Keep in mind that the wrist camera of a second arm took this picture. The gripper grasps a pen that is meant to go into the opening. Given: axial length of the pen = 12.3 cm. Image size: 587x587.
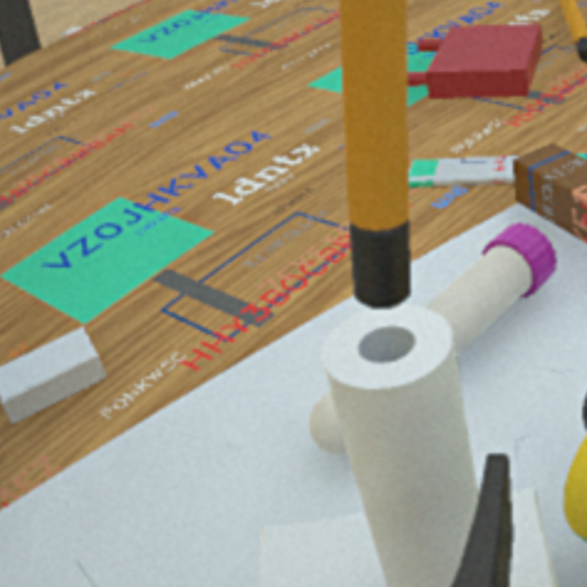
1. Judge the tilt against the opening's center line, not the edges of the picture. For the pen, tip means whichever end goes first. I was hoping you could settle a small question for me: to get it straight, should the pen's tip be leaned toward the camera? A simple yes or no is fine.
No
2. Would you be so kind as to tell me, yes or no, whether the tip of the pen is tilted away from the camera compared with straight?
No
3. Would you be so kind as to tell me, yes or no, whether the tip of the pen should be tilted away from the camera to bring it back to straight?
Yes
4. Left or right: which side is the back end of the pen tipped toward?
Right
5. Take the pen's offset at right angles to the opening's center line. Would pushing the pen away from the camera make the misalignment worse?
No
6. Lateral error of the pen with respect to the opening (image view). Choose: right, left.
Right
